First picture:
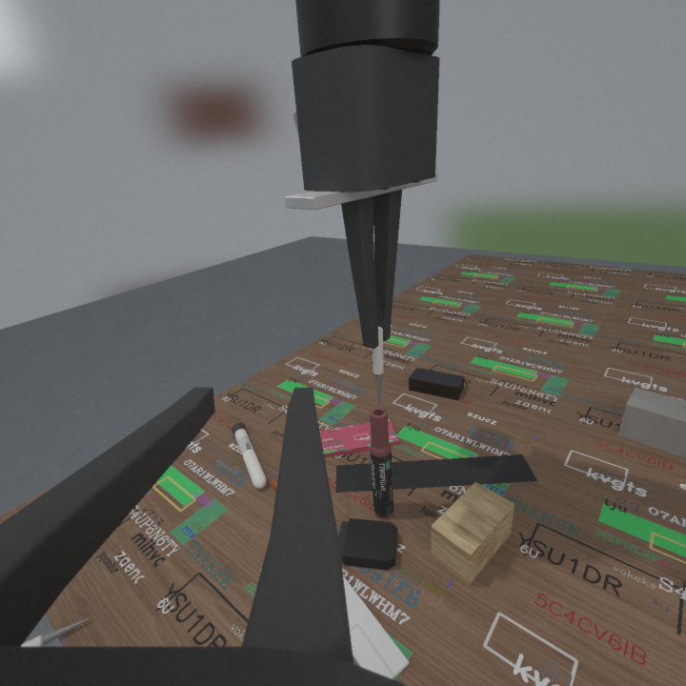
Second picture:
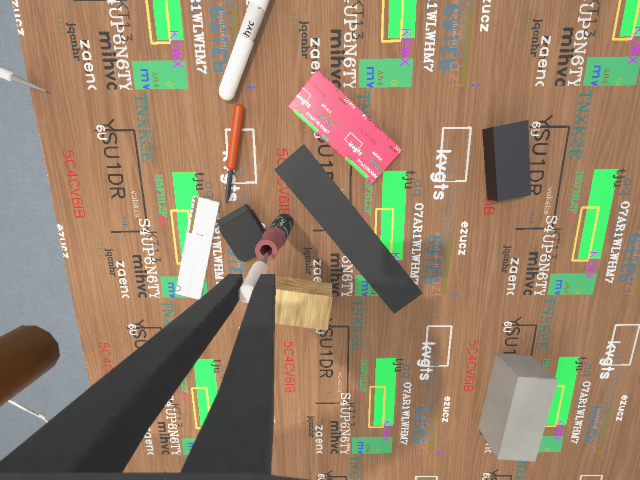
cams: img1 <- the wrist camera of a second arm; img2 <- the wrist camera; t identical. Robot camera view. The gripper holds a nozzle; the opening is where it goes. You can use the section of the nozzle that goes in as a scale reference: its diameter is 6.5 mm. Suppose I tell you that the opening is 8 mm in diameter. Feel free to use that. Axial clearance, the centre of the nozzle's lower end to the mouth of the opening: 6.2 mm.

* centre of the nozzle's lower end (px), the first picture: [379, 405]
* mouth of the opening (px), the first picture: [378, 412]
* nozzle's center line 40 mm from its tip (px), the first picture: [378, 360]
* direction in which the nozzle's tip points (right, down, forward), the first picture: [0.06, 0.91, 0.41]
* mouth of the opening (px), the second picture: [266, 250]
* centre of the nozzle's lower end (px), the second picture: [267, 253]
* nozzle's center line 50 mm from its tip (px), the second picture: [253, 281]
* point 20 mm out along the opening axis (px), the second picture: [260, 259]
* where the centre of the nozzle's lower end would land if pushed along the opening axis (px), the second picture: [268, 250]
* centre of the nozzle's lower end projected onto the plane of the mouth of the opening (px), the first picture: [379, 411]
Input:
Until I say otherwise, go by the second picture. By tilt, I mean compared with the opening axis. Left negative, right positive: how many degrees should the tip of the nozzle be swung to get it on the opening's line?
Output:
2.1°
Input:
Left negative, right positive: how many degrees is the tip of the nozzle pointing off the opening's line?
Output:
-2.1°
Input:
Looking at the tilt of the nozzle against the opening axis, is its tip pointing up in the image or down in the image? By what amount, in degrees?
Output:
0.0°
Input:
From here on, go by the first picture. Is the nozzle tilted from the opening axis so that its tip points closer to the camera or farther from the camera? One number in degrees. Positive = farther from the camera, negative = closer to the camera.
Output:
-1.7
